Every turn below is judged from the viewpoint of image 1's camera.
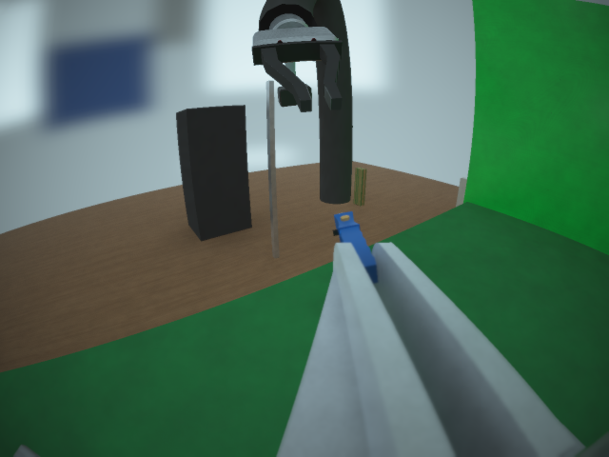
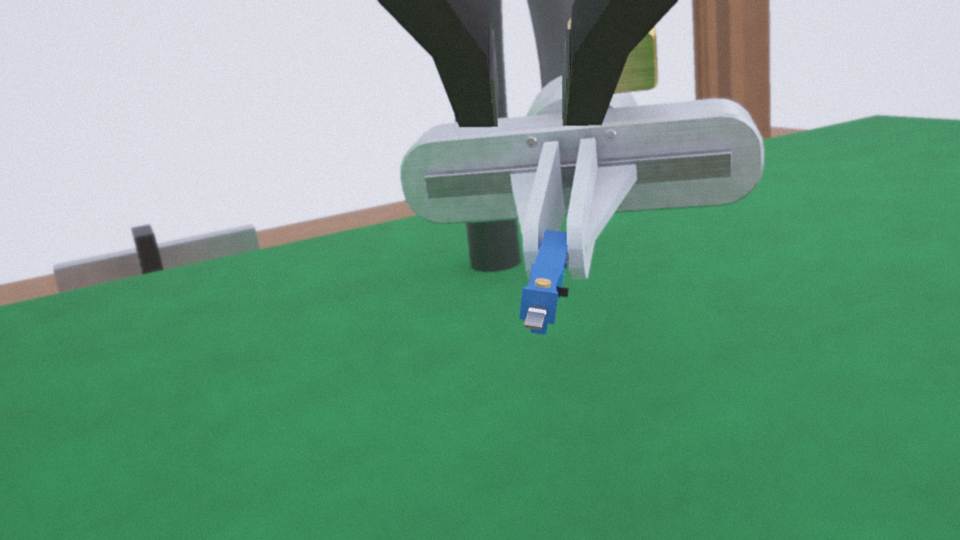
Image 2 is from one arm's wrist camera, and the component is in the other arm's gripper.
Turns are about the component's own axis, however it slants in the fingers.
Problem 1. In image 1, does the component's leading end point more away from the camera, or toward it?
Away

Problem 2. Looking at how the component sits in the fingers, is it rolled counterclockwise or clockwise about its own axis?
Counterclockwise

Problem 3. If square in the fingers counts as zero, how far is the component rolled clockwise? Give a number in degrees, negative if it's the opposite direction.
-12
